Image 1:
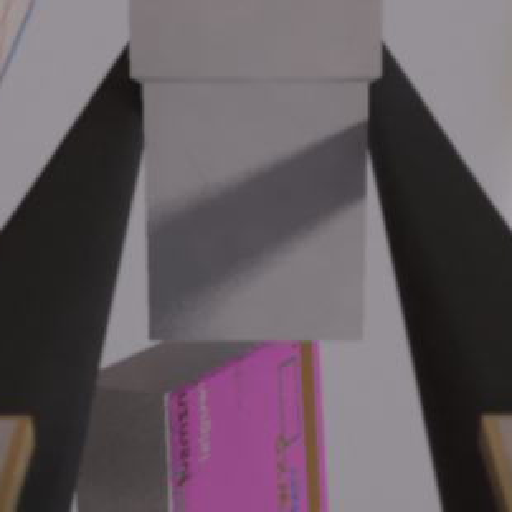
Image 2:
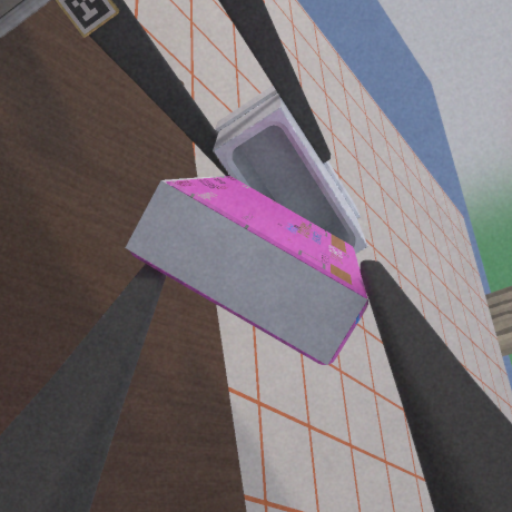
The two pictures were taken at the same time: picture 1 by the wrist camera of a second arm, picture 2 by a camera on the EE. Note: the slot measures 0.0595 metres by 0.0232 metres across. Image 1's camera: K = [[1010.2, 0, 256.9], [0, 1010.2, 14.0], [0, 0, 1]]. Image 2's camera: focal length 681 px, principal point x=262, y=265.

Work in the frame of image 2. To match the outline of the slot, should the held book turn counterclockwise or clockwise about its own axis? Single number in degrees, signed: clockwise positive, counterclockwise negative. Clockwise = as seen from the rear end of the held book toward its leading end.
28

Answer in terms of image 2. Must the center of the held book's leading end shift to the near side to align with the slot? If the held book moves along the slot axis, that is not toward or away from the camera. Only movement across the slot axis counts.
yes

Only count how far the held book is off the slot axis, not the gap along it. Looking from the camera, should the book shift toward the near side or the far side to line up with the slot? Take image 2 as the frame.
Near side

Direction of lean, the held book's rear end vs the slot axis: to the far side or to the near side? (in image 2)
near side

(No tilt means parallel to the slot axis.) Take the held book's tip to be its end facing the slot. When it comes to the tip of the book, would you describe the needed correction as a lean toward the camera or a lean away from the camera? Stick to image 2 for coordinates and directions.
Toward

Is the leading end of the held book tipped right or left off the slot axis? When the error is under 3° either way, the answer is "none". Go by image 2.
right

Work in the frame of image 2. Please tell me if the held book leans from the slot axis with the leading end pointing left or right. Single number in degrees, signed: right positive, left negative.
4

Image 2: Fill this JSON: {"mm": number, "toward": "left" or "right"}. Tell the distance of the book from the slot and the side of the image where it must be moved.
{"mm": 6.6, "toward": "right"}

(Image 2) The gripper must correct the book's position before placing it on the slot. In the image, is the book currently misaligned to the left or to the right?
To the left

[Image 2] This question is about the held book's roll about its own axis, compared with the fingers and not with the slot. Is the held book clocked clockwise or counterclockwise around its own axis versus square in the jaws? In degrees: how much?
clockwise, 29°

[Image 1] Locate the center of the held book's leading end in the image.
x=208, y=343

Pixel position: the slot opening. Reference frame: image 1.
x=256, y=245

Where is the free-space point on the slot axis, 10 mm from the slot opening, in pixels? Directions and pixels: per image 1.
x=256, y=297

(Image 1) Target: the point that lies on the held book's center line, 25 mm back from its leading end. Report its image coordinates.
x=215, y=481

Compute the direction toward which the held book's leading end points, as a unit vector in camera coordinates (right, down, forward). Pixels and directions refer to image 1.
[-0.05, -1.00, 0.06]

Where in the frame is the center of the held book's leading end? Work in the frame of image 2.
x=278, y=234

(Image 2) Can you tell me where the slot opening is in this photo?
x=292, y=200

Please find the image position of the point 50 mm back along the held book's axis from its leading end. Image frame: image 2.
x=265, y=250

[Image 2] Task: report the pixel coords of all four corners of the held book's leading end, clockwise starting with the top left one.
x=226, y=175, x=355, y=250, x=330, y=293, x=202, y=219

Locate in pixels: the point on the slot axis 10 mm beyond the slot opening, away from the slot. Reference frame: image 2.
x=293, y=207

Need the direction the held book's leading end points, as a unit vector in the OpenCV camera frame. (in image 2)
[0.10, -0.14, 0.98]

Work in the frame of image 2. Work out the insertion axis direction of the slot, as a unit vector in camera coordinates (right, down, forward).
[0.01, -0.38, 0.93]

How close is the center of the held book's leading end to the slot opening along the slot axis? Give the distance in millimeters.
20.7 mm

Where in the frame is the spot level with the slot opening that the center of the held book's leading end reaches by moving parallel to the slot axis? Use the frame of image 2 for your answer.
x=277, y=217

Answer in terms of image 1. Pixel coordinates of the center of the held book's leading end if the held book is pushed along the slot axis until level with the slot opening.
x=207, y=239

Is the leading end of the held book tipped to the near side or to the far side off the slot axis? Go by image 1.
far side

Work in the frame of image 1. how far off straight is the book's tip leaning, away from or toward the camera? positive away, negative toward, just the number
+15°

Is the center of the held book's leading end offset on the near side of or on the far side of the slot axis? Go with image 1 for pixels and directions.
far side

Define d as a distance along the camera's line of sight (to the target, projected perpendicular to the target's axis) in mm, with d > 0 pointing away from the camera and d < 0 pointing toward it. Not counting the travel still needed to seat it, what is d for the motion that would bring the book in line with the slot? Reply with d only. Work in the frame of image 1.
-3.0
